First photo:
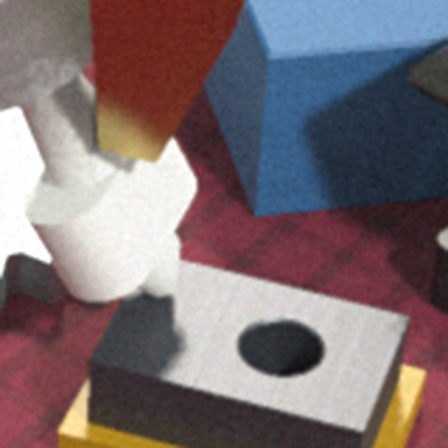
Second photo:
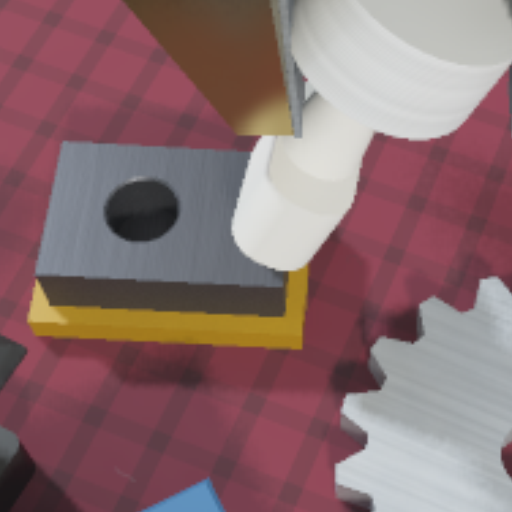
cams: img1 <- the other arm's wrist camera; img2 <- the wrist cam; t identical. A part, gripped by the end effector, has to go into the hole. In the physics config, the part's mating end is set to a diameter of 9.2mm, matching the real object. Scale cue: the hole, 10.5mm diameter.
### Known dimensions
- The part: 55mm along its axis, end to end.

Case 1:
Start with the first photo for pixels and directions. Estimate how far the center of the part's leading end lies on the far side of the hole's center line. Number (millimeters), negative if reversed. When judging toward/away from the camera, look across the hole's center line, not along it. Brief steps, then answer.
The first photo: lower end at (163, 285), hole at (281, 347)
The second photo: lower end at (255, 239), hole at (142, 208)
Let g be the gap along the axis, d the offset away from the first photo's camera, and s the offset to the right in the first photo
s ≈ -15.5 mm
In the first photo it looks 6.3 mm out along the axis: 0.75 g + 0.66 d + 0.02 s = 6.3
In the second photo it looks -8.7 mm out along the axis: 0.5 g - 0.86 d + 0.09 s = -8.7
Solving: g = 0.9 mm, d = 9.0 mm
=> 9.0

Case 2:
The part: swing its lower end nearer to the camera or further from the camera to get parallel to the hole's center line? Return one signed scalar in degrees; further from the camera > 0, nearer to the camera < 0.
-4

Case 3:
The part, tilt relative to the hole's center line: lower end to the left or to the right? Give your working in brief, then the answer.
Lower end at (163, 285)
30 mm back along its center line: (63, 115)
If it were straight, that would be at (173, 94)
The difference has a component of 108.3 px to the left
At about 8.34 px/mm, that's 108.3 / 8.34 = 13.0 mm
Its rear end leans asin(13.0 / 30) = 26° that way, so its lower end points to the right
=> right

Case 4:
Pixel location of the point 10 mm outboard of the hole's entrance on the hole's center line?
(287, 286)

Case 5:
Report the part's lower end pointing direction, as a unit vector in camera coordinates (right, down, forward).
[0.38, 0.69, 0.62]

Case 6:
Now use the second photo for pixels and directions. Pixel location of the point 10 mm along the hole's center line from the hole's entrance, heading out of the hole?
(132, 174)

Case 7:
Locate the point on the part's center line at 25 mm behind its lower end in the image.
(326, 137)

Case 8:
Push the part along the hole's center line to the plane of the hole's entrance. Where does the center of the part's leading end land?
(256, 243)

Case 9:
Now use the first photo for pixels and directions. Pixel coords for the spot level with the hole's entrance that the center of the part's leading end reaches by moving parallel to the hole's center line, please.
(163, 292)
